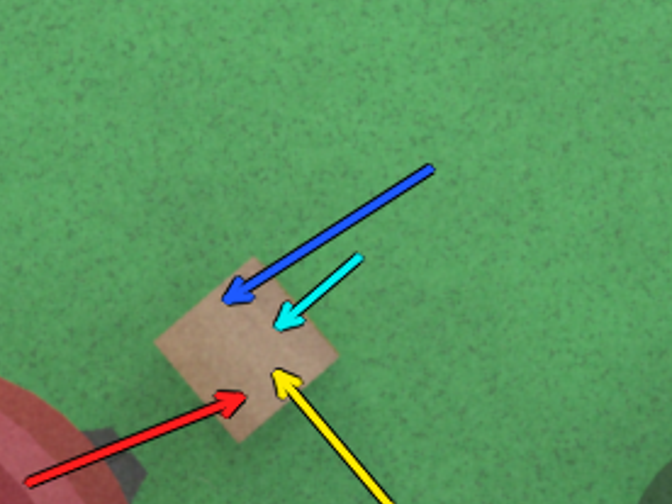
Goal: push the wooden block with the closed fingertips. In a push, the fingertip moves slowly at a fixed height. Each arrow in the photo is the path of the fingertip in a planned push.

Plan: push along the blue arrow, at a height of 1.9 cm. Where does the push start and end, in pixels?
From [430, 169] to [228, 299]

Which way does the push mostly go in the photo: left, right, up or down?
left

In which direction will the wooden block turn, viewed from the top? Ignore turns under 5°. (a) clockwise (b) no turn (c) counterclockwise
c
